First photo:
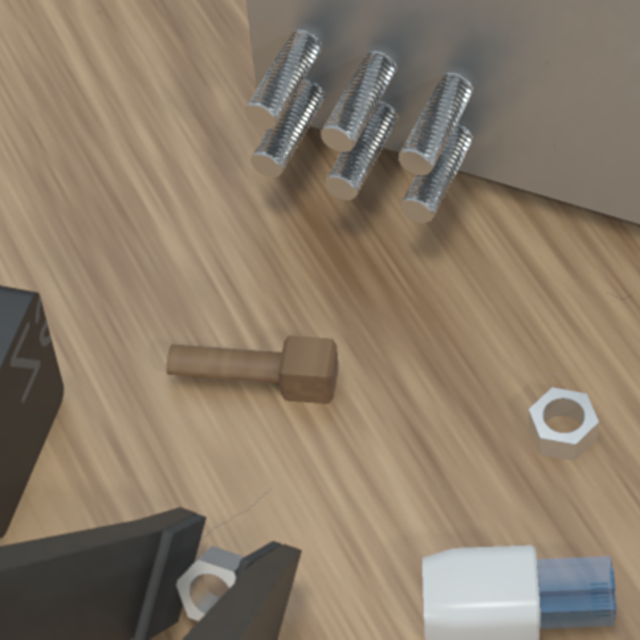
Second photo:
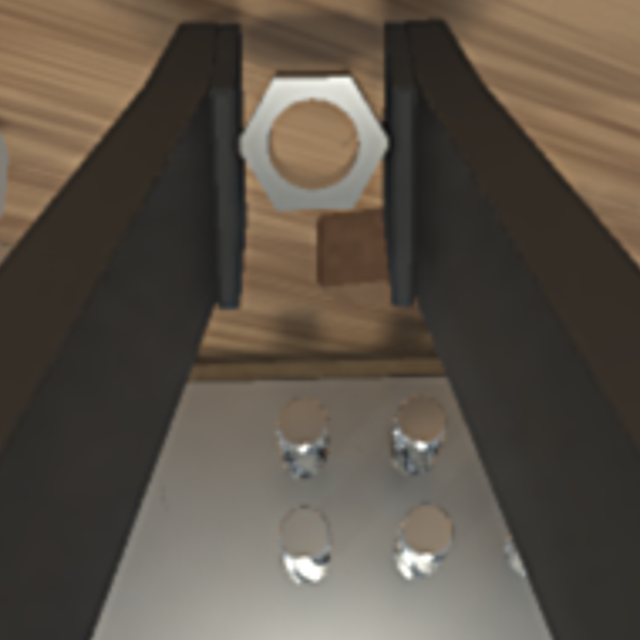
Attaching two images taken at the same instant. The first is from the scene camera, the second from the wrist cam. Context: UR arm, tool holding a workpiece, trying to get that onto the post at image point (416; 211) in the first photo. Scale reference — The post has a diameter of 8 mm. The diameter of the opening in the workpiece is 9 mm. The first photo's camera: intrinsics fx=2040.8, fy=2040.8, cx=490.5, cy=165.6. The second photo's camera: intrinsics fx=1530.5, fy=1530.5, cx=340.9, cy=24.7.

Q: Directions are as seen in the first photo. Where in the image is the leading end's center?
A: (224, 579)

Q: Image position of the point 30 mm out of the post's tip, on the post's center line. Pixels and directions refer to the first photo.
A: (361, 313)

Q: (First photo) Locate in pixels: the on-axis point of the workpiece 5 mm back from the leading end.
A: (214, 590)

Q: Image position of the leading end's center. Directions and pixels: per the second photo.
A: (314, 132)

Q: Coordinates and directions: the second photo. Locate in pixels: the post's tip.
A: (302, 423)

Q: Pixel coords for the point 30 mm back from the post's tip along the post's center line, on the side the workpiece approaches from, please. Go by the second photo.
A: (300, 375)

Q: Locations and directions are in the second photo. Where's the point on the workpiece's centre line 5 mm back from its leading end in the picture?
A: (313, 141)

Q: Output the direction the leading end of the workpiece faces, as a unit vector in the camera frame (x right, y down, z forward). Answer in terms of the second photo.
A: [0.00, -0.09, 1.00]

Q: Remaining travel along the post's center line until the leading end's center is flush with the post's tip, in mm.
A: 92.7 mm

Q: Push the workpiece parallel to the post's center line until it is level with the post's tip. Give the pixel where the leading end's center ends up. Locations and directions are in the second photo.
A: (317, 362)

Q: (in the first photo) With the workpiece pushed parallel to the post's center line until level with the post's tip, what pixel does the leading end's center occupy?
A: (406, 234)

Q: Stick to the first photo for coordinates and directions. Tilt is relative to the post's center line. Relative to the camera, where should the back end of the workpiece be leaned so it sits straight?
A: Away from the camera

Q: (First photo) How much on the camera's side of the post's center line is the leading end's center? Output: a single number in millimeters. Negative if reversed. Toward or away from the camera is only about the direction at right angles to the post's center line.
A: -9.6

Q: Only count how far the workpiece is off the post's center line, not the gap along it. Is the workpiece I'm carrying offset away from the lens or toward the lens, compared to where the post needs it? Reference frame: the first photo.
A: It's offset away from the lens.

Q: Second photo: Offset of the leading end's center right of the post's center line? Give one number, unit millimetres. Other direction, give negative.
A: 2.2

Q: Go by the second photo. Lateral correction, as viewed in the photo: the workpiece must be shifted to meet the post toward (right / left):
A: Left
